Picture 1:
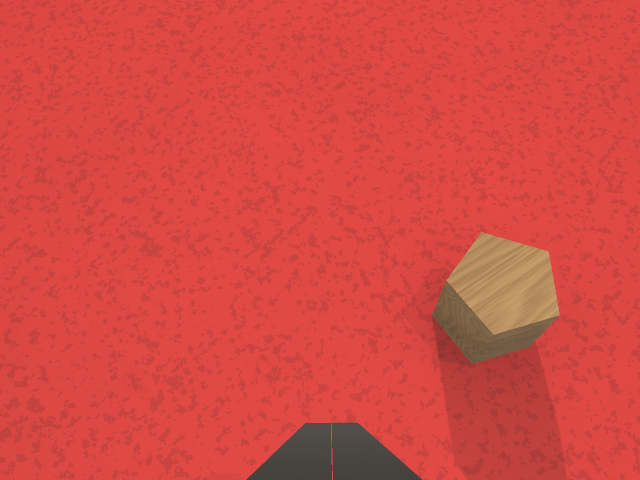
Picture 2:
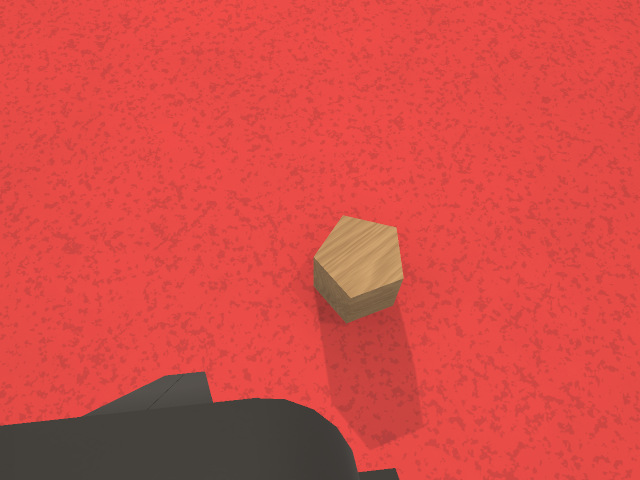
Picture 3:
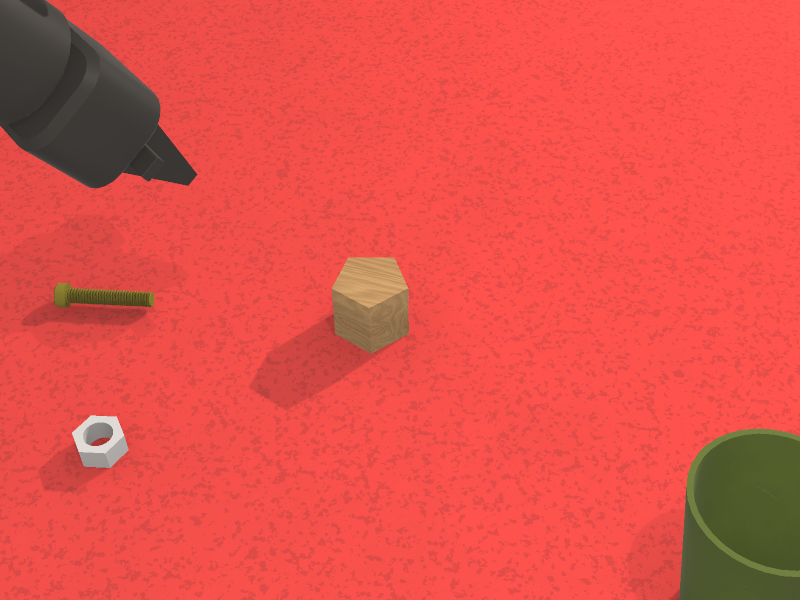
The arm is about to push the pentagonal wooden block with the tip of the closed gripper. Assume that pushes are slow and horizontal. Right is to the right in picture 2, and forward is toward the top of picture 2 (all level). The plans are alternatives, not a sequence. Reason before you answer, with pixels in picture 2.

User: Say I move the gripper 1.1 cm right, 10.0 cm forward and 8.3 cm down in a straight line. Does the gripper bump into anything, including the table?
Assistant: Path of the gripper's tip: [187, 384] to [260, 227]
Height above the table: 11.0 cm to 2.7 cm
Nothing is in the way.
Answer: No

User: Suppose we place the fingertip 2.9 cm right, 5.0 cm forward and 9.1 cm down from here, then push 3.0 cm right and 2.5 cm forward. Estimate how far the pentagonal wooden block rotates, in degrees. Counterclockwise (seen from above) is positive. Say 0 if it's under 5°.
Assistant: Center of mass: [358, 270]
Path: [292, 322] to [350, 277]
The line of the push goes through the center of mass.
That leaves almost no lever to turn it.
Answer: 0

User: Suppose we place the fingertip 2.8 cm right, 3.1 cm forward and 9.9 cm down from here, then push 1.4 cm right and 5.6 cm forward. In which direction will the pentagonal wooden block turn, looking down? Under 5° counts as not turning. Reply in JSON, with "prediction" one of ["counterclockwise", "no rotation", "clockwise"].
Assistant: Center of mass: [358, 270]
Path: [289, 363] to [318, 261]
Looking along the push, its line passes 2.3 cm left of the center of mass.
Pushing on the left turns it clockwise.
Answer: {"prediction": "clockwise"}
